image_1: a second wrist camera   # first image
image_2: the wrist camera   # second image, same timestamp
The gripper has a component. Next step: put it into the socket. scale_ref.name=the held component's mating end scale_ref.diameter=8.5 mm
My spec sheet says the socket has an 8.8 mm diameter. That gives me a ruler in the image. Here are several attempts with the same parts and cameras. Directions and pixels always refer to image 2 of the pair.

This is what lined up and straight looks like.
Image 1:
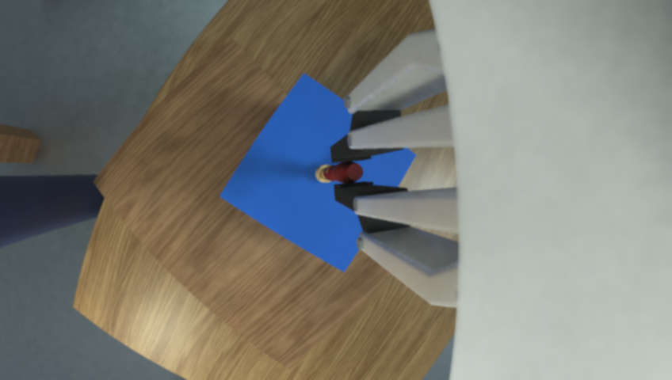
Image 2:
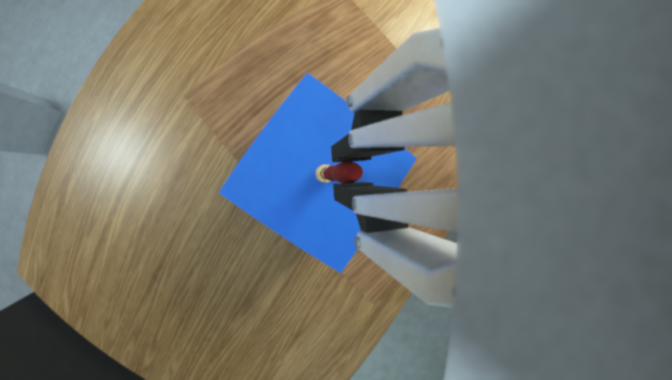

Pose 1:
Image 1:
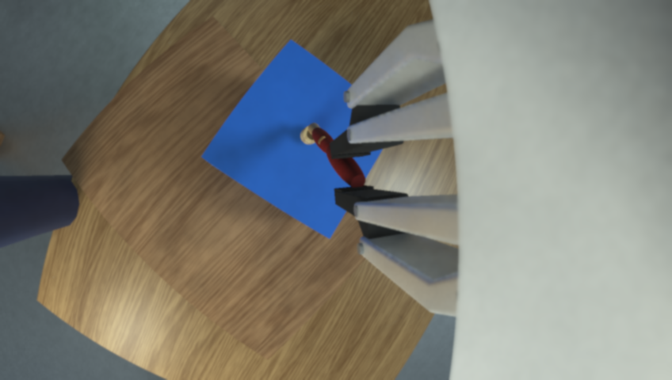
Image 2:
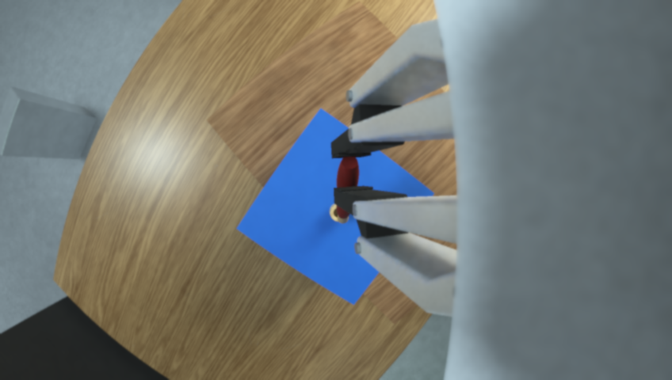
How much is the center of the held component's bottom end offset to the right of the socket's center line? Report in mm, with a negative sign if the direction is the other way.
1.8
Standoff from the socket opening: 8.8 mm
